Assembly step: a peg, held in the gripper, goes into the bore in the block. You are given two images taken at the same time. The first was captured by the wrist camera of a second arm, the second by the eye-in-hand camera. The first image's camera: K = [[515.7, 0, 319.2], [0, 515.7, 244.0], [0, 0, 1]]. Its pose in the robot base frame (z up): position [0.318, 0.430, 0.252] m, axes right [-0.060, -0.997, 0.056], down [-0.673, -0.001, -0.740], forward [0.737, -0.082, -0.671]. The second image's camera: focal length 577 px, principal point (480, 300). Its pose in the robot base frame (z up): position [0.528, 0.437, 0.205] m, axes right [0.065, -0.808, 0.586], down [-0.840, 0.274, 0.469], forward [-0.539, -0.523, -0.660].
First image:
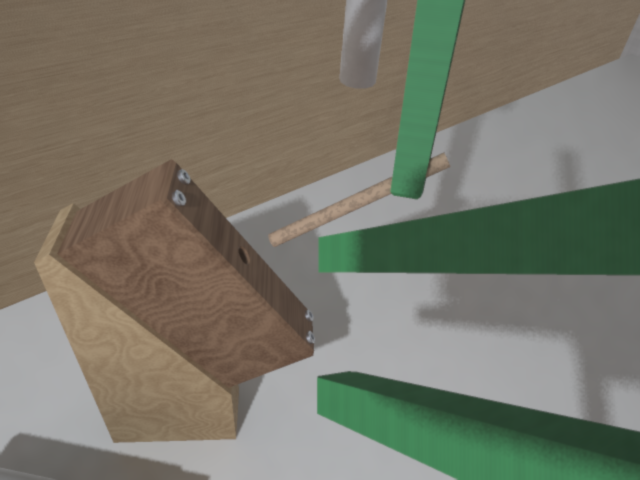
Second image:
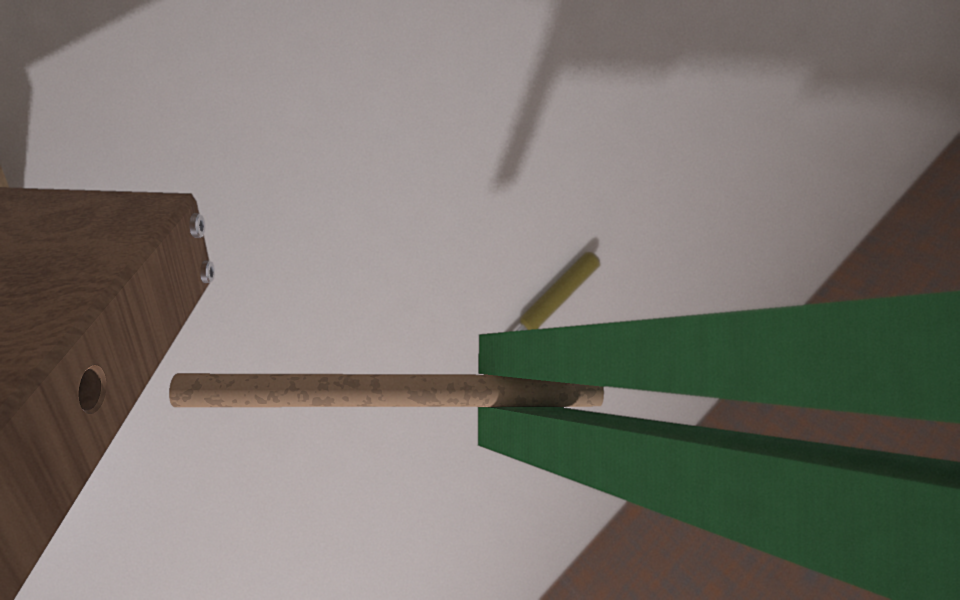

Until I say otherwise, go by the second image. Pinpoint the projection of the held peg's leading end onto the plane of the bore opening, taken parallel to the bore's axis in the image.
(90, 390)
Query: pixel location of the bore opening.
(93, 389)
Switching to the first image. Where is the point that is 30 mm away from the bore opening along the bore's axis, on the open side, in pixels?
(312, 224)
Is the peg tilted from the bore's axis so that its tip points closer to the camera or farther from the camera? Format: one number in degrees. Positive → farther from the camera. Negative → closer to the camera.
0
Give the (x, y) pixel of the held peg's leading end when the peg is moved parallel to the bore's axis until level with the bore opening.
(243, 253)
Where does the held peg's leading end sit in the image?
(272, 240)
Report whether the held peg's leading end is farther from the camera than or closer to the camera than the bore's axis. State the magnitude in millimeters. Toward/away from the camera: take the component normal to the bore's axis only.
0 mm
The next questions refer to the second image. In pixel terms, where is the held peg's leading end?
(176, 390)
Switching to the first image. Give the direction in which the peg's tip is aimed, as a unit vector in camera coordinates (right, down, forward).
[-0.88, 0.39, 0.28]
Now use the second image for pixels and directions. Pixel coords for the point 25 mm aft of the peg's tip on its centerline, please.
(335, 390)
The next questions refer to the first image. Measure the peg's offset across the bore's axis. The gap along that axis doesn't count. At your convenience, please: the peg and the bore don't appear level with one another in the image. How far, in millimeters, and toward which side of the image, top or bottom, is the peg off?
Toward the top, 1 mm
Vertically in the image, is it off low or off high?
High
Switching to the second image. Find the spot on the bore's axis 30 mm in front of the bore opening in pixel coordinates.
(286, 389)
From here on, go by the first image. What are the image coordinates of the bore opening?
(244, 255)
